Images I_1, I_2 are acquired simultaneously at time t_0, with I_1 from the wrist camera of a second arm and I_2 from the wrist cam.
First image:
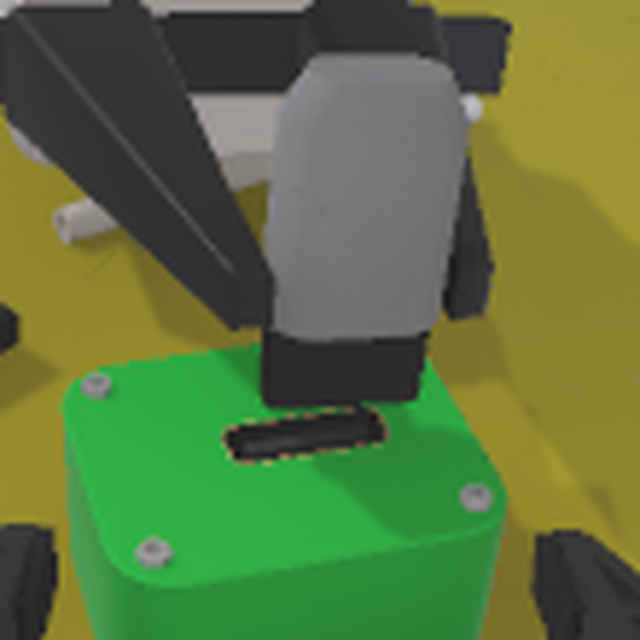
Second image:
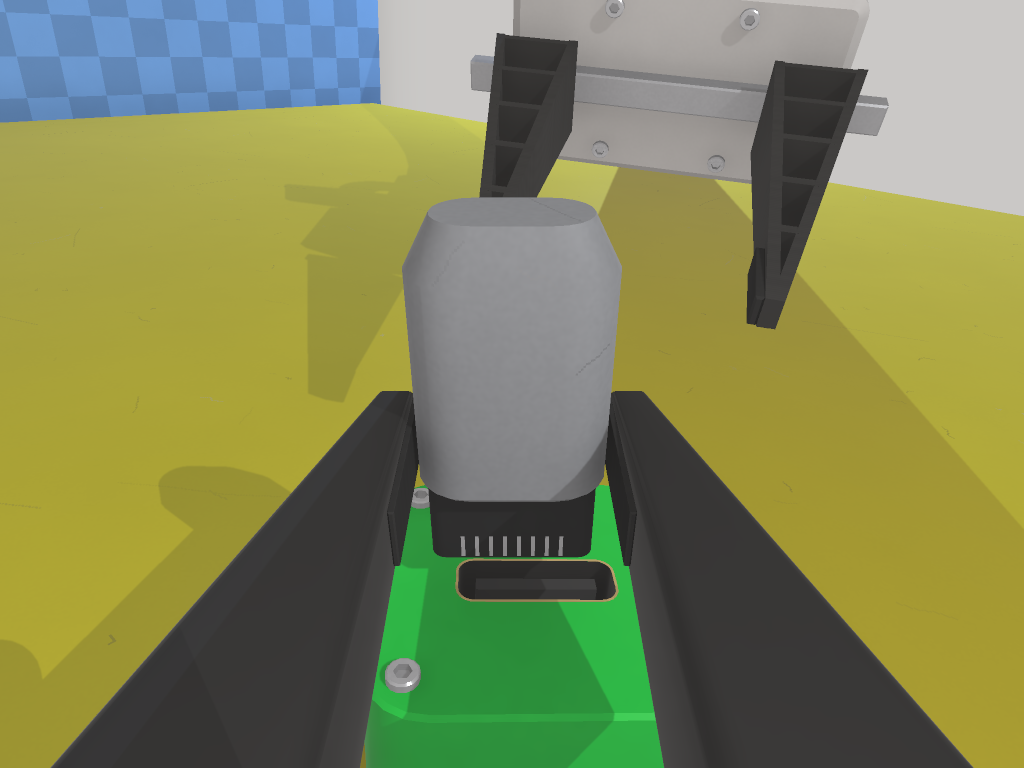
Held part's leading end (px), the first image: (338, 393)
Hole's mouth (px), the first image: (306, 434)
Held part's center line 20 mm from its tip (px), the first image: (356, 259)
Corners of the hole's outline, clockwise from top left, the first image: (220, 429), (374, 405), (393, 440), (235, 465)
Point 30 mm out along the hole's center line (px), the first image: (322, 245)
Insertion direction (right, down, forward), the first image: [-0.06, 0.71, 0.70]
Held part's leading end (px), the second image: (511, 539)
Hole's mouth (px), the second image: (536, 579)
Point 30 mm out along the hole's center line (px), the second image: (554, 391)
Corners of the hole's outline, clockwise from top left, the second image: (458, 560), (608, 561), (618, 600), (457, 599)
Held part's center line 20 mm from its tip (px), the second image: (511, 418)
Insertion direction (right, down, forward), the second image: [-0.05, 0.89, 0.46]
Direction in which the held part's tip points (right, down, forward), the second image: [0.00, 0.85, 0.52]
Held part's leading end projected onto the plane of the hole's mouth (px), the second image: (509, 577)
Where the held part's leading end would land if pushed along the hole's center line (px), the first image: (334, 432)
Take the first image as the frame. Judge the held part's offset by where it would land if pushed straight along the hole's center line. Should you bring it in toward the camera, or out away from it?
In toward the camera
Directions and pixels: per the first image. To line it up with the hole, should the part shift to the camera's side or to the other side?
the camera's side
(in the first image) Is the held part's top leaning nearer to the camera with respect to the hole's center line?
No
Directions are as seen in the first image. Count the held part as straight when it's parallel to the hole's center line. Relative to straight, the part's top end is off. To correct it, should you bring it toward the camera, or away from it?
toward
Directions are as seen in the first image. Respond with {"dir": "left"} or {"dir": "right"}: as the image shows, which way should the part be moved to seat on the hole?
{"dir": "left"}
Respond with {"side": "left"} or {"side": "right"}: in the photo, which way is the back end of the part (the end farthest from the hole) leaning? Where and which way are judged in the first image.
{"side": "right"}
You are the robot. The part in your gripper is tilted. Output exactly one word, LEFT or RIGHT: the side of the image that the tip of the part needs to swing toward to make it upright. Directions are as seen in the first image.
RIGHT
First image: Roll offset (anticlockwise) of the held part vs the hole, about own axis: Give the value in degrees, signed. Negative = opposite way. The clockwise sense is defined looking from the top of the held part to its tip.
-2.9
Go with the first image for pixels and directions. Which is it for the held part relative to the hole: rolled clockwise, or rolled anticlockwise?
Clockwise
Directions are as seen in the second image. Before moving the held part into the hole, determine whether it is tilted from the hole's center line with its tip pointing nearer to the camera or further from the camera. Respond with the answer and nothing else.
Further
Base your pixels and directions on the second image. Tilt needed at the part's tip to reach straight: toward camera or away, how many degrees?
Toward, 4.2°
